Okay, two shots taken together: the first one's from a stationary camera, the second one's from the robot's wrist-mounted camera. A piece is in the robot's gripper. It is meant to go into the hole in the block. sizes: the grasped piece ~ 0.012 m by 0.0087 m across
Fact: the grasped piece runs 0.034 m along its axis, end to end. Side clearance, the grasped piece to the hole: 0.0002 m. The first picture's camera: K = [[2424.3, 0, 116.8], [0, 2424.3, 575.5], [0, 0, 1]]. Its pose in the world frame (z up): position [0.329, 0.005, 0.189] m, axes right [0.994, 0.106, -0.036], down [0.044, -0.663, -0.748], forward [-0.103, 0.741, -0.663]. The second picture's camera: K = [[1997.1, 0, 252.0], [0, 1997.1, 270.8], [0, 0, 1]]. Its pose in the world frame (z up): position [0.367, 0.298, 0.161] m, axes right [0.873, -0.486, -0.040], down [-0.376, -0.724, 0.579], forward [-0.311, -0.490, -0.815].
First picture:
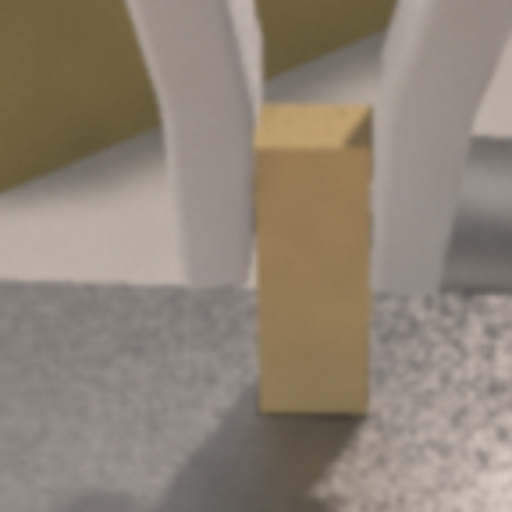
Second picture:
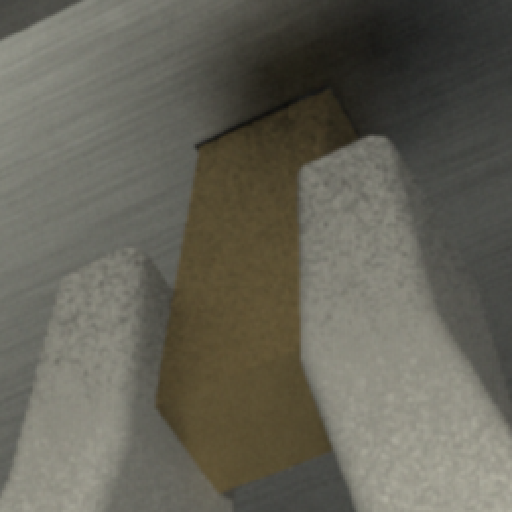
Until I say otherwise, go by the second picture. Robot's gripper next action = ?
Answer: It's lined up and straight, so push it straight in.
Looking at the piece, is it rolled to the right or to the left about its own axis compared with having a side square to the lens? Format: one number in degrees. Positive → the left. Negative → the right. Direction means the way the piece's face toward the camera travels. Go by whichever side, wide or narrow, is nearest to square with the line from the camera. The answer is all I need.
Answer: +33.6
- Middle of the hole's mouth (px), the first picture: [314, 391]
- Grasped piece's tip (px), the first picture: [315, 389]
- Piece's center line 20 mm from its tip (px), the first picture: [314, 237]
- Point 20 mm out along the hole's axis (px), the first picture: [317, 242]
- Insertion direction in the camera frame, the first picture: [0.04, 0.75, 0.66]
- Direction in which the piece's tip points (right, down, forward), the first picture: [0.06, 0.76, 0.65]
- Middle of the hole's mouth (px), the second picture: [287, 157]
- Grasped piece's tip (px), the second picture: [289, 159]
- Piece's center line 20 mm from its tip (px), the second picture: [274, 304]
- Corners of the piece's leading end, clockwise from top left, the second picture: [199, 146], [329, 88], [379, 172], [251, 226]
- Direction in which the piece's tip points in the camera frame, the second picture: [0.07, -0.57, 0.82]
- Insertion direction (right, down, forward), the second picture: [0.04, -0.58, 0.81]
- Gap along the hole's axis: 0.4 mm
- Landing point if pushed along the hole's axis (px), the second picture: [289, 157]
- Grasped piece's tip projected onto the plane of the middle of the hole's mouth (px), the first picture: [315, 392]
